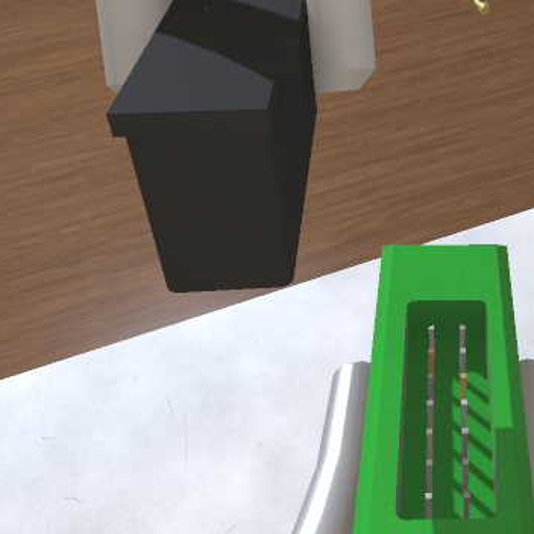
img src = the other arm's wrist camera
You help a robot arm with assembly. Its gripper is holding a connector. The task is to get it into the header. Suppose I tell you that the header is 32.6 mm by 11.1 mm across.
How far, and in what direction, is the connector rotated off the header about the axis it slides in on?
4 degrees counterclockwise

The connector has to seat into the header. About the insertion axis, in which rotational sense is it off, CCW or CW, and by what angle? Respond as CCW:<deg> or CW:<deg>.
CCW:4

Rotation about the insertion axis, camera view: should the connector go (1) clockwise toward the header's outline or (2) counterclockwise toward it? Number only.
1

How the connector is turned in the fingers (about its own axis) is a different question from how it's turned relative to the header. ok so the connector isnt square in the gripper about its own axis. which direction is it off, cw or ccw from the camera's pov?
cw

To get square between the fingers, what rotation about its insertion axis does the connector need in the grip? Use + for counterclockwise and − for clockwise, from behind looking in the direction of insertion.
5°

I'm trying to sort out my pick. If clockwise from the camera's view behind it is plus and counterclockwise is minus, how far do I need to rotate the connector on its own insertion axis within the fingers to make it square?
-5°

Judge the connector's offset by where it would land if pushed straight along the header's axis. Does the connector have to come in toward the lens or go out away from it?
in

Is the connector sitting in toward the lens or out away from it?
out

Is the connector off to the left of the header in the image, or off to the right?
It's off to the left.

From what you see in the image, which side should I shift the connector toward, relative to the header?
The right

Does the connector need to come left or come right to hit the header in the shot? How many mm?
Right, 19.3 mm
